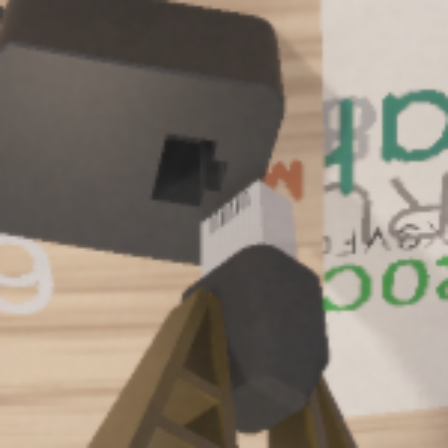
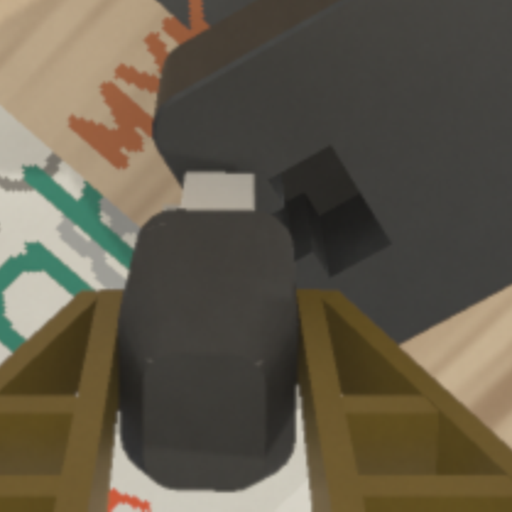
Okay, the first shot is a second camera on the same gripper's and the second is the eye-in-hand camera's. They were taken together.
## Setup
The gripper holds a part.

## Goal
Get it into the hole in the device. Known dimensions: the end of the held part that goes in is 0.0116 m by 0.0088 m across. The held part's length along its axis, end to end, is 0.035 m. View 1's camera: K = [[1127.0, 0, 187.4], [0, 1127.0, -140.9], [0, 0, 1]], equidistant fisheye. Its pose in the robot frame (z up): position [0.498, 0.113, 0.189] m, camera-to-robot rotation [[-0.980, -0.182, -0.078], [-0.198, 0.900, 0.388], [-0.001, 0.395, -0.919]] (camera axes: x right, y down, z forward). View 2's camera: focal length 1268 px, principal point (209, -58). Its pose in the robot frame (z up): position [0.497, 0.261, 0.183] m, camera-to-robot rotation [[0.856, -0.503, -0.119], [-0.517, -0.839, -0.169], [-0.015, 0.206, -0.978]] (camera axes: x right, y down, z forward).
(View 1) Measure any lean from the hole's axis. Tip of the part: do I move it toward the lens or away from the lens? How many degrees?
Away from the lens, 2°
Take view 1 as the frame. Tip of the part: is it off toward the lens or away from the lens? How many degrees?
Toward the lens, 2°
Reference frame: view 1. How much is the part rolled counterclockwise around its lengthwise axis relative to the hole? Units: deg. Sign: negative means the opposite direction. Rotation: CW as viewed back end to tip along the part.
-31
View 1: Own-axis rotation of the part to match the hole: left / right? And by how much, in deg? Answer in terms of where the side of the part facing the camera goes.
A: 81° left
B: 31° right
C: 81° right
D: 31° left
D
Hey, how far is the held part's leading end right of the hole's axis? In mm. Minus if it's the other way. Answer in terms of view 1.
+8.6
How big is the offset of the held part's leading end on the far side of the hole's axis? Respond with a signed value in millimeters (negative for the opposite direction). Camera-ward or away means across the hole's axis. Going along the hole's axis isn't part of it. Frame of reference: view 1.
+6.8
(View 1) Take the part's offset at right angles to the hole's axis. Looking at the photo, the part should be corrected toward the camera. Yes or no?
Yes
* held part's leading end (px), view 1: (246, 212)
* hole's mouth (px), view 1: (183, 171)
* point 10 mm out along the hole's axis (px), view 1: (183, 218)
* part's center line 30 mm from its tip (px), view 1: (255, 377)
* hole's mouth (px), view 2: (330, 212)
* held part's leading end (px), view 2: (219, 228)
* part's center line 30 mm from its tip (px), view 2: (206, 389)
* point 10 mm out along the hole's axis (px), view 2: (338, 257)
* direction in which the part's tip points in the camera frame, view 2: [0.04, -0.18, 0.98]
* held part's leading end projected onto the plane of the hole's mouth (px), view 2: (220, 222)
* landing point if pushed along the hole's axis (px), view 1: (245, 205)
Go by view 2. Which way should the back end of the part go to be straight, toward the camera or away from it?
Away from the camera, by 2°.
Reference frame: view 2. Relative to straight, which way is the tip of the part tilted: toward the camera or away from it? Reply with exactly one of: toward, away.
away
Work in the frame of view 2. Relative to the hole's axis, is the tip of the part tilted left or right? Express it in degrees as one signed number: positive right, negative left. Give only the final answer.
+1
